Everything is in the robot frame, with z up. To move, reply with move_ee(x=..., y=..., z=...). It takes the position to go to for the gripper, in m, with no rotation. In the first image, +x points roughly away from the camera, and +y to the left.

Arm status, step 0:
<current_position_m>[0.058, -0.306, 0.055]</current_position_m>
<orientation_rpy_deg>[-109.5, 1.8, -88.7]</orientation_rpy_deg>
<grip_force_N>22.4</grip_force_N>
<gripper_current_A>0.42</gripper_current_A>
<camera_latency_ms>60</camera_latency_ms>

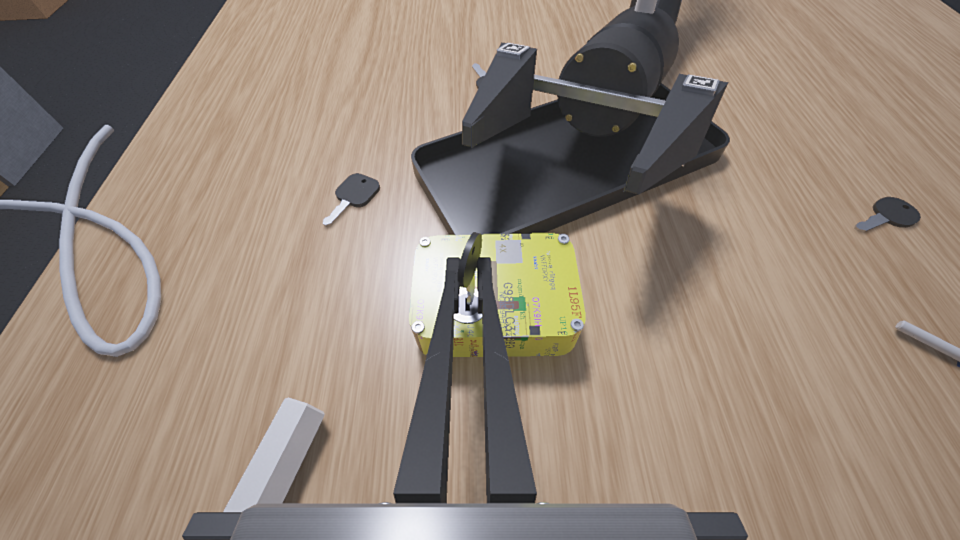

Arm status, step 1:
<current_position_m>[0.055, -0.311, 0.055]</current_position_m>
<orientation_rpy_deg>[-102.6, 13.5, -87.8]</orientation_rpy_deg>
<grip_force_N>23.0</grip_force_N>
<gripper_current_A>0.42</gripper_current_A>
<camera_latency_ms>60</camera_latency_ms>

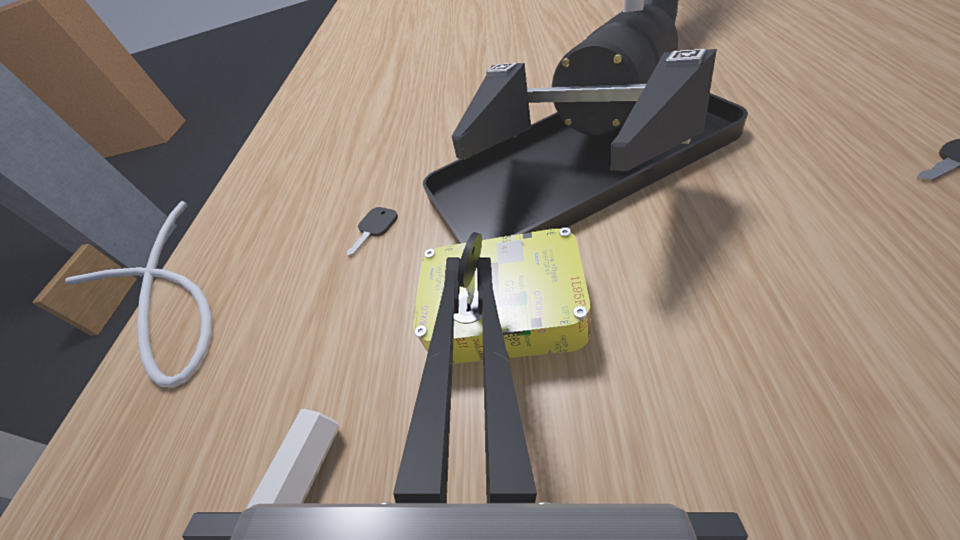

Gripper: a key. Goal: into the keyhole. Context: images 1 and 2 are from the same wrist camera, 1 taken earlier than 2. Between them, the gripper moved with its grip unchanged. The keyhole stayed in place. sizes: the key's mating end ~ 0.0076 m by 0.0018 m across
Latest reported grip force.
23.0 N
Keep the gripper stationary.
move_ee(x=0.055, y=-0.311, z=0.055)
